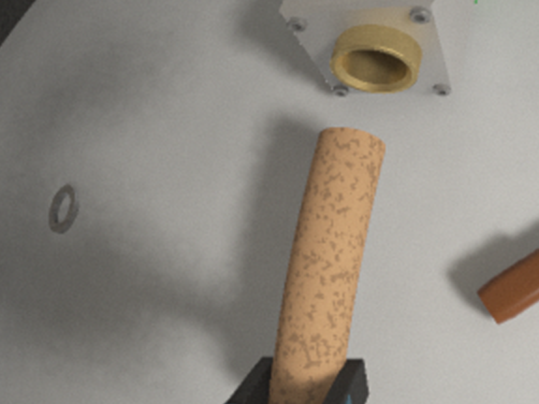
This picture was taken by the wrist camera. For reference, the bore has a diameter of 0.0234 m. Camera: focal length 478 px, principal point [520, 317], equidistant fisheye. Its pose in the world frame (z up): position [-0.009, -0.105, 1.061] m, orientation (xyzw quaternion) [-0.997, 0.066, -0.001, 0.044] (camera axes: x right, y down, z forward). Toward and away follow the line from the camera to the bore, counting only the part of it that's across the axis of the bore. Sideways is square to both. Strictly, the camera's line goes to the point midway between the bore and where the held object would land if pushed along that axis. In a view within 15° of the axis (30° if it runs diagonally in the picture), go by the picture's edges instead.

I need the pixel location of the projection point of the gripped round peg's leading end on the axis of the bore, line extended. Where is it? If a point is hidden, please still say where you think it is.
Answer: [357, 141]
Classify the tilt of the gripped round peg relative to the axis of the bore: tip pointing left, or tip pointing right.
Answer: right
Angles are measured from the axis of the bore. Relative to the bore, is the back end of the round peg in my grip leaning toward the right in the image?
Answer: No
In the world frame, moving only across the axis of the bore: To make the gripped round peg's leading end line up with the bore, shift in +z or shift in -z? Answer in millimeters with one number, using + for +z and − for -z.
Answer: 0.4
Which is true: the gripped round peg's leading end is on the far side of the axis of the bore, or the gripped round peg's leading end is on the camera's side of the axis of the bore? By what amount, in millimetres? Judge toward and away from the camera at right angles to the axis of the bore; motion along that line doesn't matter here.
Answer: far side, 1.1 mm
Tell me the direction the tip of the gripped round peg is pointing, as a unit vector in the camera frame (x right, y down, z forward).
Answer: [0.14, -0.99, 0.07]
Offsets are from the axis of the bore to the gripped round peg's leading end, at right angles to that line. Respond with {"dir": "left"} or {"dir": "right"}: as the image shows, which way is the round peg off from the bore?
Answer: {"dir": "left"}
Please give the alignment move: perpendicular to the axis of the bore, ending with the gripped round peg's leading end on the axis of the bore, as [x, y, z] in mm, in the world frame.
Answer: [1.7, -0.4, 0.4]
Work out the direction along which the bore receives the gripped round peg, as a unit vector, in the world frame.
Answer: [0.22, 0.98, 0.00]
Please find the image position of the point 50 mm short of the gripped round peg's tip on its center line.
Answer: [319, 292]
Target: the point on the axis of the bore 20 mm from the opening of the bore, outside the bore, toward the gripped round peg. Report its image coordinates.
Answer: [361, 121]
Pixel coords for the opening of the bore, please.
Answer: [373, 71]
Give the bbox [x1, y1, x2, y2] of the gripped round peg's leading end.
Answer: [319, 126, 385, 154]
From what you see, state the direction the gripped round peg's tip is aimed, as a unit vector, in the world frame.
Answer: [0.27, 0.96, 0.02]
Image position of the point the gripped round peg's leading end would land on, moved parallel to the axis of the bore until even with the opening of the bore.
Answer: [368, 72]
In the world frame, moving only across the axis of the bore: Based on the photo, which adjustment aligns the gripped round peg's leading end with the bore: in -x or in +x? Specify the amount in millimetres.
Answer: +x, 1.7 mm
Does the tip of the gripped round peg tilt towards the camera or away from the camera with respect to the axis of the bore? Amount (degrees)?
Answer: towards, 2.4°
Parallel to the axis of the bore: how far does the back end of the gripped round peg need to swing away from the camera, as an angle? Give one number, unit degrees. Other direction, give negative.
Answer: -2.4
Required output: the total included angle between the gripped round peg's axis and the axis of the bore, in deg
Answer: 3.5°
